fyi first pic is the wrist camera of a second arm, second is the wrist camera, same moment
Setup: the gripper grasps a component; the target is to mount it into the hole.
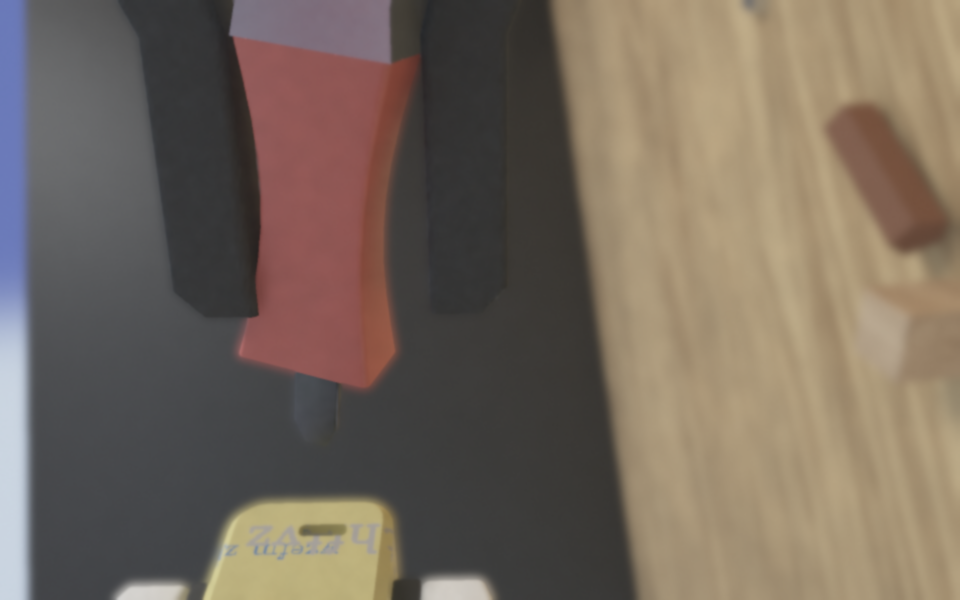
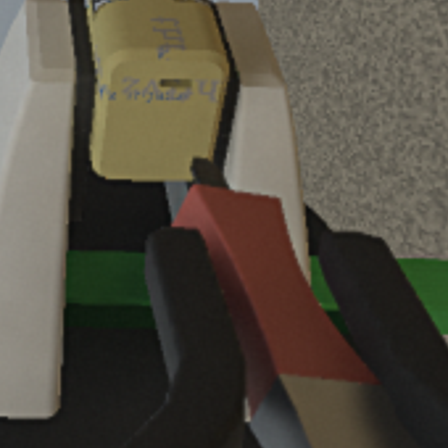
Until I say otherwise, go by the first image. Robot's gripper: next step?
Swing the component's tail end 8.6° left and 2.3° towards the camera, pivoting on its tip. Turn it 15.9° counterclockwise, as seen from its tail end. Move the component 1 mm left and 1 mm away from the camera. Then push it straight in.
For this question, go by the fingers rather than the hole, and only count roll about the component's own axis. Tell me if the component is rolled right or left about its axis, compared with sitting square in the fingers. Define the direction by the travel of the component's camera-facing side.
left
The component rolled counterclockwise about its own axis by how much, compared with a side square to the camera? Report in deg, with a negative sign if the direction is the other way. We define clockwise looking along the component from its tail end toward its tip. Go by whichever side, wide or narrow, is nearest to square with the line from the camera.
-24.4
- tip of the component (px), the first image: (315, 443)
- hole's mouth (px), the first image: (322, 530)
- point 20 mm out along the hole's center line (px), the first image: (291, 335)
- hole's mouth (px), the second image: (177, 83)
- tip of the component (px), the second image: (200, 158)
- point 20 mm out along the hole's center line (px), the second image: (209, 220)
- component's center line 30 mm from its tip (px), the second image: (318, 407)
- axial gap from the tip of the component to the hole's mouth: 11 mm
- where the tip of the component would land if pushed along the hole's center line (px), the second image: (183, 90)
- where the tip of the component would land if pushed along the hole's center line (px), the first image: (331, 539)
